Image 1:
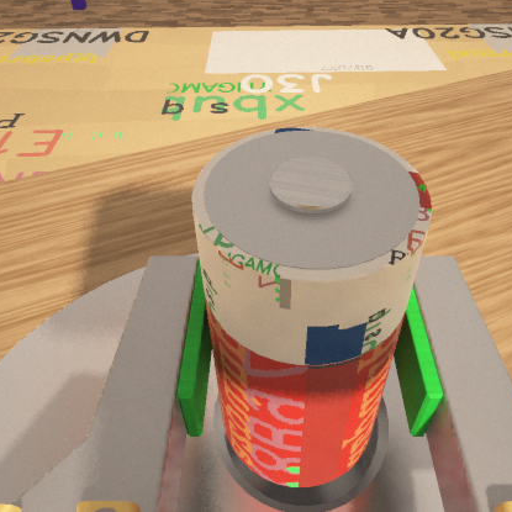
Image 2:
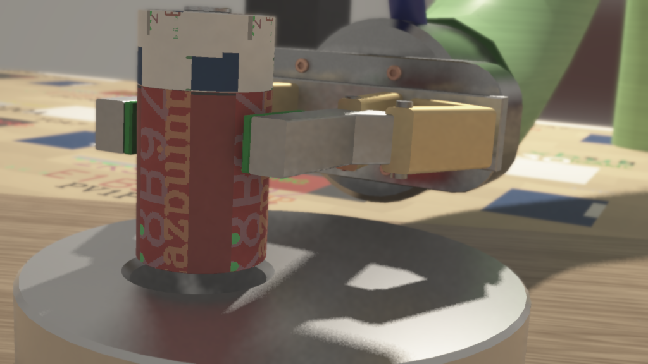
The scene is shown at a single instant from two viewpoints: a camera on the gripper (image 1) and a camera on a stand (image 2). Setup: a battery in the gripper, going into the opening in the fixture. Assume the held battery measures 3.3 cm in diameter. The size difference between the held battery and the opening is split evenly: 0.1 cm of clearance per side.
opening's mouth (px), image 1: (300, 412)
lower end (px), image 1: (297, 403)
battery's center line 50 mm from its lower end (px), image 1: (307, 242)
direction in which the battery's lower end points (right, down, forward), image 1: [0.00, 0.79, 0.62]
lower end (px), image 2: (201, 255)
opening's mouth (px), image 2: (199, 269)
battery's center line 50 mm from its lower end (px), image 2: (206, 58)
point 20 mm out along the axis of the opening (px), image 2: (200, 193)
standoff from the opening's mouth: 4 mm
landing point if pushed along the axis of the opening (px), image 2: (201, 269)
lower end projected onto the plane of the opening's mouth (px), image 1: (296, 412)
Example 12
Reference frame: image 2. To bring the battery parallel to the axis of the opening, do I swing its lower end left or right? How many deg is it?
0°
